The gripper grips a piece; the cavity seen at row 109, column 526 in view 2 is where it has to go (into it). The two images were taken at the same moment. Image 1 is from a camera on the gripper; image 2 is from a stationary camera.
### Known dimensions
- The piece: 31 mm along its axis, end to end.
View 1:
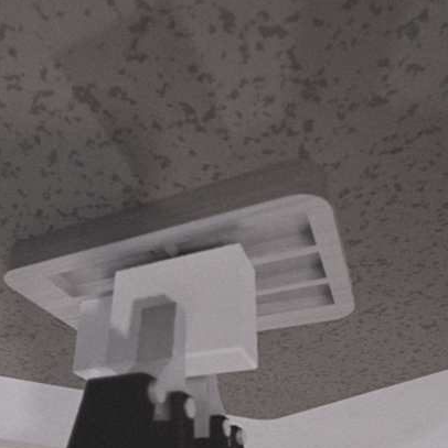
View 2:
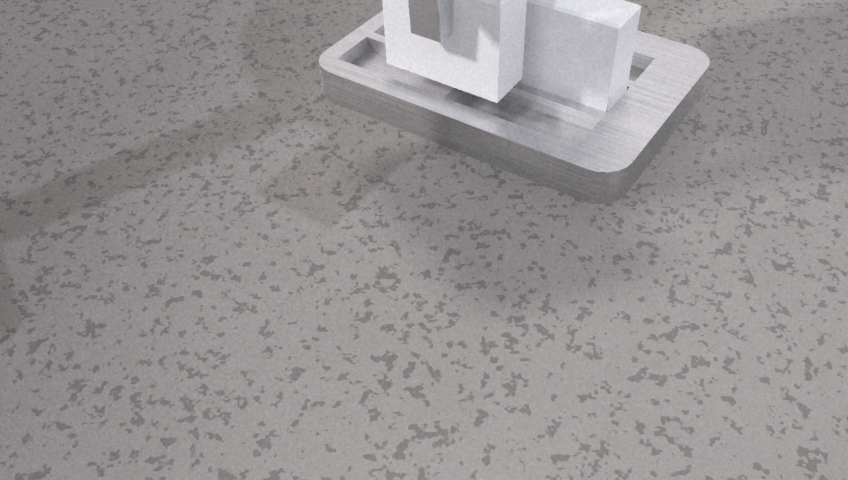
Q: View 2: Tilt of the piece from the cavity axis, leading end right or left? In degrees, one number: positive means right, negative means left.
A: 0.8

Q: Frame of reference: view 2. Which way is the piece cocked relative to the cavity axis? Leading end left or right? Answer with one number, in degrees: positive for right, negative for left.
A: 0.8

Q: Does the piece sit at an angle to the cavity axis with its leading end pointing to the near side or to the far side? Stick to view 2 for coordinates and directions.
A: Far side

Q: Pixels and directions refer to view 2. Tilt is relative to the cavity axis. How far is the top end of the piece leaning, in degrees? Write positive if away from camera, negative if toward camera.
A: -1.5°

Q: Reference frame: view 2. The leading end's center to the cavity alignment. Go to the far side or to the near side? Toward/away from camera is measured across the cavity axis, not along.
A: Near side
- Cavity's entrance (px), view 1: (108, 276)
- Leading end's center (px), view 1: (184, 269)
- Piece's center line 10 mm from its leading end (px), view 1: (182, 299)
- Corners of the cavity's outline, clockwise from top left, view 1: (44, 277), (152, 250), (175, 275), (72, 298)
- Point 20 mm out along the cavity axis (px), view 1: (102, 335)
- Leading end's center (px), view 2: (453, 72)
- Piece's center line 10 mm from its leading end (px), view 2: (453, 42)
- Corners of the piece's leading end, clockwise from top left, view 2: (390, 65), (414, 45), (518, 81), (496, 102)
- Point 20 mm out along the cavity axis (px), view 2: (531, 46)
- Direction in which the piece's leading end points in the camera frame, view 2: [0.03, 0.71, 0.71]
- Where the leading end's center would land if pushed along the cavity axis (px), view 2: (453, 80)
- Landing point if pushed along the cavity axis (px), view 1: (184, 261)
